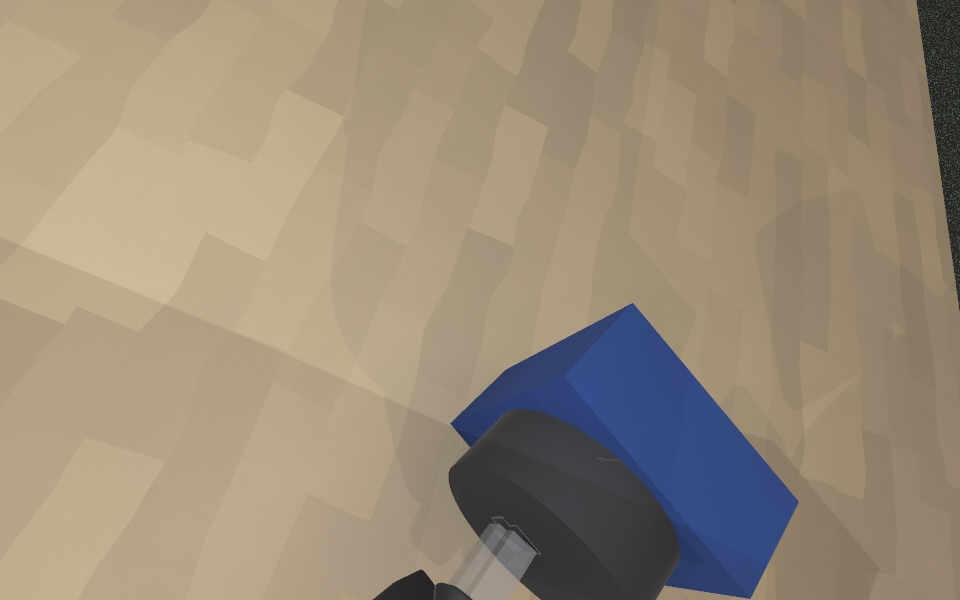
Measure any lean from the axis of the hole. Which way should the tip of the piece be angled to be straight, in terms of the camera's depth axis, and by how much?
Away from the camera, 2°
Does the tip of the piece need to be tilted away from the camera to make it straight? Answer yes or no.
yes
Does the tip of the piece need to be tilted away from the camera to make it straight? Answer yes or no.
yes
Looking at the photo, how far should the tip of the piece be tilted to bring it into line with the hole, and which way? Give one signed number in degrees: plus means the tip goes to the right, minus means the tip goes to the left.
6°
